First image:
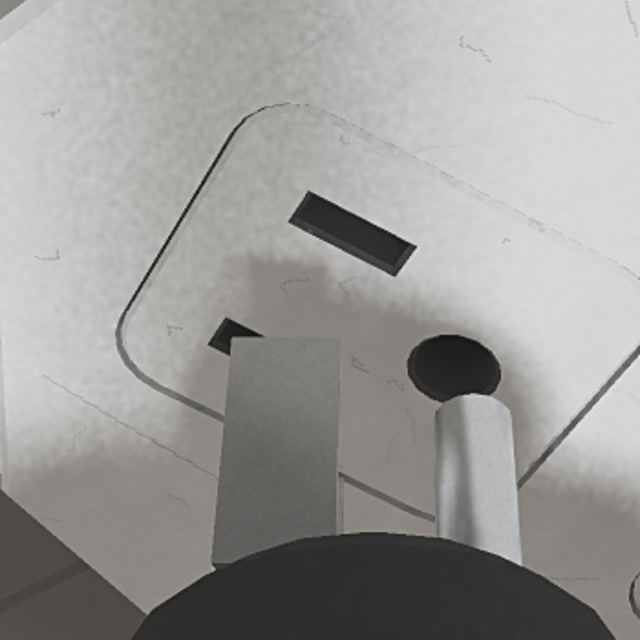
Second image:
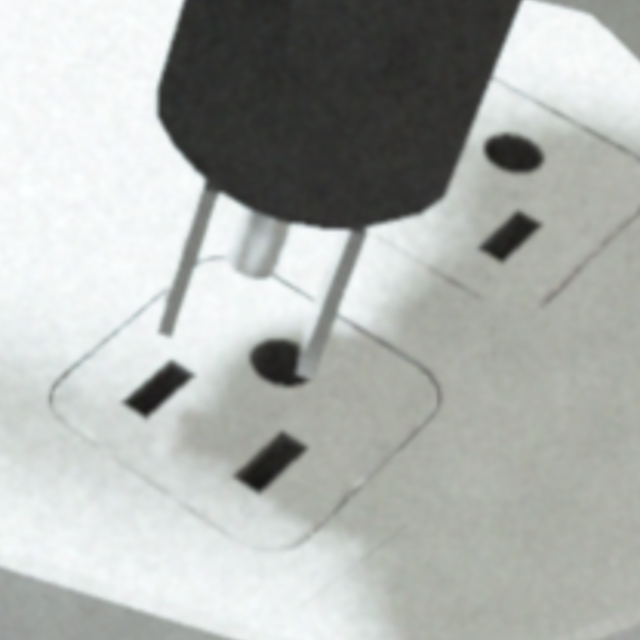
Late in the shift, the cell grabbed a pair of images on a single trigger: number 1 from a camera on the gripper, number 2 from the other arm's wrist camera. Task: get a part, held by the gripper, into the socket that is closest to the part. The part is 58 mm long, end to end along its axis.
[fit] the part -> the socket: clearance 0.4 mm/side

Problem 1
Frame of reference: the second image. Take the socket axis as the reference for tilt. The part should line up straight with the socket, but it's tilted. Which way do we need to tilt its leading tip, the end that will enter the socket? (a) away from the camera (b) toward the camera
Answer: a

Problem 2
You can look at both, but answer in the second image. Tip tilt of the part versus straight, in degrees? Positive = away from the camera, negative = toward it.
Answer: -9°

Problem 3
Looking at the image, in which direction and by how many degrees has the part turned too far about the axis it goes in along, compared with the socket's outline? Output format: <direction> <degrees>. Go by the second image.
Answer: counterclockwise 28

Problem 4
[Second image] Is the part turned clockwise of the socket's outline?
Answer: No.

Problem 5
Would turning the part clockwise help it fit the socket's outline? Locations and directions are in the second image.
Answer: Yes.

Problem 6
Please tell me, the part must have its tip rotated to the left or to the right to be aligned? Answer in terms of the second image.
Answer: To the right.

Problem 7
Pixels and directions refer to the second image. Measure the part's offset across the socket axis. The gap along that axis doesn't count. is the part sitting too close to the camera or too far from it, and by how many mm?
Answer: too far from the camera, 1.4 mm

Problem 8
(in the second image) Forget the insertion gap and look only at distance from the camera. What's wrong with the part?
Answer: Too far from the camera.

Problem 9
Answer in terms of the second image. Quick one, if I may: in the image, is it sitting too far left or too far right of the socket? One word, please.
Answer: left
